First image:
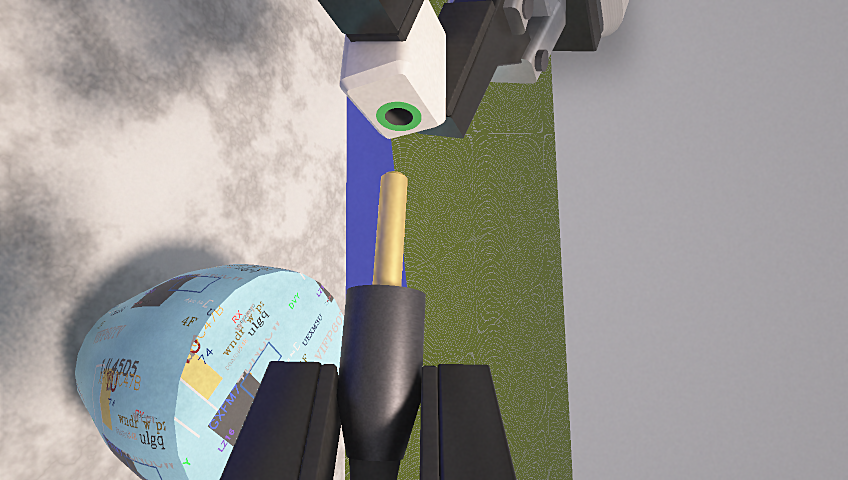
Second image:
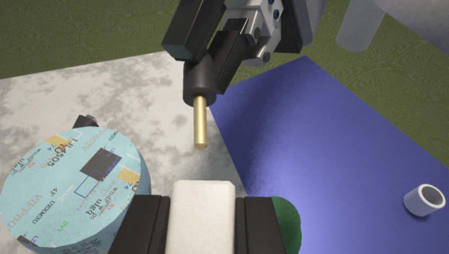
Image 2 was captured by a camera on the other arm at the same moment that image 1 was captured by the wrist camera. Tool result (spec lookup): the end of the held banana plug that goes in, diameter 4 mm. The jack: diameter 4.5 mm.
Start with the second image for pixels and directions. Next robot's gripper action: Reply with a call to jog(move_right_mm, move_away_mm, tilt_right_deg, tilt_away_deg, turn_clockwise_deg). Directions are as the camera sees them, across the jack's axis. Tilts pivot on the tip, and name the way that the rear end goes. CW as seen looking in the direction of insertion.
jog(-0.1, -0.2, 4, -4, 0)
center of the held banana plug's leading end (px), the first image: (394, 175)
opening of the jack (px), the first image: (398, 116)
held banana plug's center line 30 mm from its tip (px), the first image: (380, 384)
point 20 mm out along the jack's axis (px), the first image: (393, 230)
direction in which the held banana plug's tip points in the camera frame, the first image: [0.04, -0.95, 0.31]
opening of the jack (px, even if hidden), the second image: (197, 185)
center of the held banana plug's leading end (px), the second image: (200, 148)
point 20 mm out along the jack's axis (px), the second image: (202, 119)
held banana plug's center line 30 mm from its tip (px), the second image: (199, 70)
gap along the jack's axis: 11 mm
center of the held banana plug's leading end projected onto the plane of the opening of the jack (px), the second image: (198, 185)
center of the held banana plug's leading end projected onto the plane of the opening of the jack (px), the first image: (397, 116)
